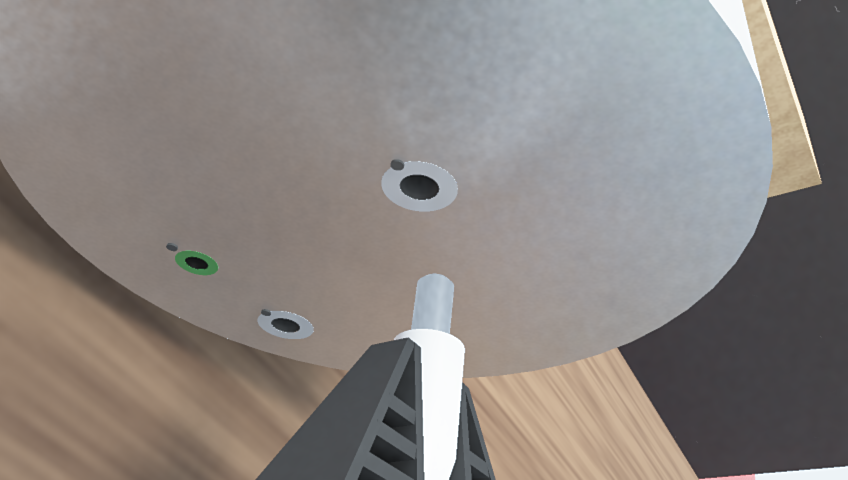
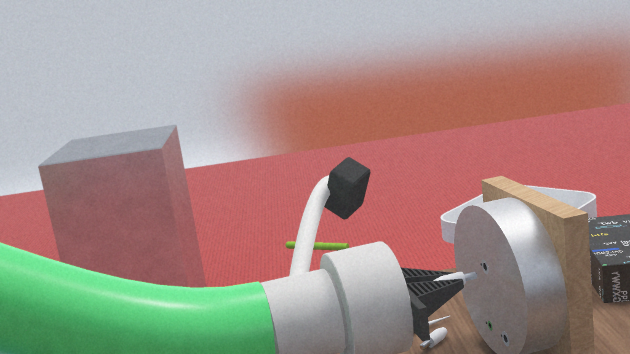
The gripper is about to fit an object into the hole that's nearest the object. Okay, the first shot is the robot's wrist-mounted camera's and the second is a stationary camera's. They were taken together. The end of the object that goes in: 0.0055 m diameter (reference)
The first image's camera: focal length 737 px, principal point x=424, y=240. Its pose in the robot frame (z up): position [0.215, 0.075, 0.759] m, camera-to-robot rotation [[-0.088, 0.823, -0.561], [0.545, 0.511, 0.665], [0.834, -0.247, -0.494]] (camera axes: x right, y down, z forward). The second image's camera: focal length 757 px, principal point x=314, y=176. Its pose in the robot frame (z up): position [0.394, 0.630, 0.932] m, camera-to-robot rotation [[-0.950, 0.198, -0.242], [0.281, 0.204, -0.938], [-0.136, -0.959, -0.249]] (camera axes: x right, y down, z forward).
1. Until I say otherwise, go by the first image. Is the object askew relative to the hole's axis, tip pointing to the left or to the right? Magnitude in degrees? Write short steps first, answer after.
Tip at x=436, y=280
10 mm back along its center line: x=429, y=340
If it were straight, that would be at x=429, y=340
The difference has a component of 0.0 px to the right
At about 7.12 px/mm, that's 0.0 / 7.12 = 0.0 mm
Its tail end leans asin(0.0 / 10) = 0° that way
Final answer: 0°

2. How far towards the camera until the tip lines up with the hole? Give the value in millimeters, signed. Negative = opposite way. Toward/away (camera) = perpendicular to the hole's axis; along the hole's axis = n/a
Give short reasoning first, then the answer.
The first image: tip at x=436, y=280, hole at x=419, y=187
The second image: tip at x=476, y=274, hole at x=485, y=266
Let g be the gap along the axis, d the offset away from the first image's camera, and s the offset to the right in the first image
s ≈ 4.3 mm
In the first image it looks 13.3 mm out along the axis: 0.77 g + 0.64 d - 0.02 s = 13.3
In the second image it looks 7.8 mm out along the axis: 0.92 g - 0.19 d - 0.34 s = 7.8
Solving: g = 11.5 mm, d = 7.1 mm
Final answer: 7.1
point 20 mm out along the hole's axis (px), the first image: x=403, y=301
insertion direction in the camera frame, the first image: [0.11, -0.81, 0.58]
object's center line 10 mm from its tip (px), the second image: x=463, y=277
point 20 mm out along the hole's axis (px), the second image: x=460, y=272
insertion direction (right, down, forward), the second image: [0.96, -0.19, 0.21]
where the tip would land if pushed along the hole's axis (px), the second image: x=490, y=271
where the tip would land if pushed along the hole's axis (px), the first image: x=443, y=219

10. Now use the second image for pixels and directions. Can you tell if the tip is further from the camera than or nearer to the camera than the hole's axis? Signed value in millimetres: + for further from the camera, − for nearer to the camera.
-7.1

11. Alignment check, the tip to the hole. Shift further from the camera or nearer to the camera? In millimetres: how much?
further, 7.1 mm
